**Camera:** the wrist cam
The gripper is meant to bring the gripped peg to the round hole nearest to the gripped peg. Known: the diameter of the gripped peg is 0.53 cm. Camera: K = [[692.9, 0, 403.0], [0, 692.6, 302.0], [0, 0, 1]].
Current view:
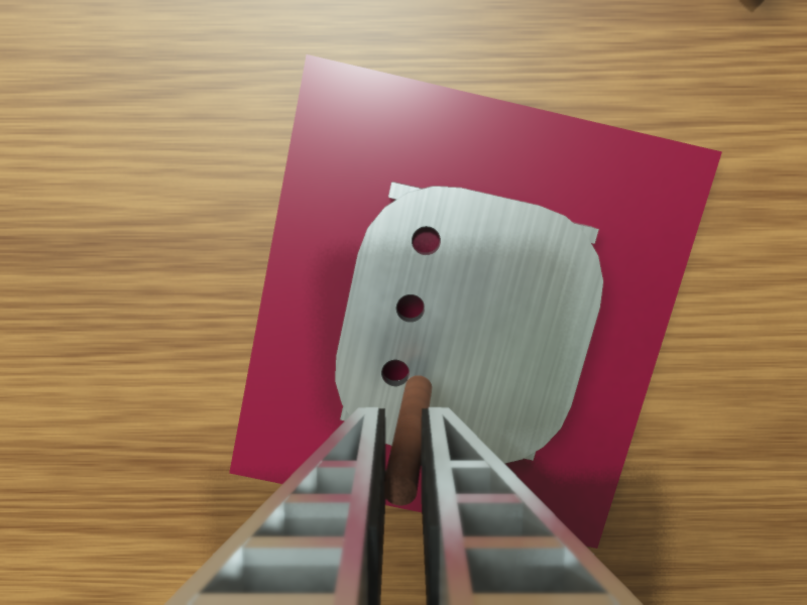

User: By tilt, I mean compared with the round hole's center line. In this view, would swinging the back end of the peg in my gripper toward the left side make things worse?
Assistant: Yes
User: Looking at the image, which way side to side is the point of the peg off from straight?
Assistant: Right
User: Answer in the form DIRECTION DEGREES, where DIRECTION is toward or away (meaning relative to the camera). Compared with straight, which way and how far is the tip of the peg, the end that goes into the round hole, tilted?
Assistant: toward 8
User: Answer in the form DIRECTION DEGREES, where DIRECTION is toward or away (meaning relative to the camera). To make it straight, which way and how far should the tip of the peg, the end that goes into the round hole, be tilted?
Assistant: away 8
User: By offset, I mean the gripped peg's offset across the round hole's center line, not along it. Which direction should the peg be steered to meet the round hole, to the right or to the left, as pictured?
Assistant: It should be steered to the left.
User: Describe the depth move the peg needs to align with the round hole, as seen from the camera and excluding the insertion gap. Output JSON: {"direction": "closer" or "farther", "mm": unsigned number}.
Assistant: {"direction": "closer", "mm": 1}
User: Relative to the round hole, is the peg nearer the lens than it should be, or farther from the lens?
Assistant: Farther
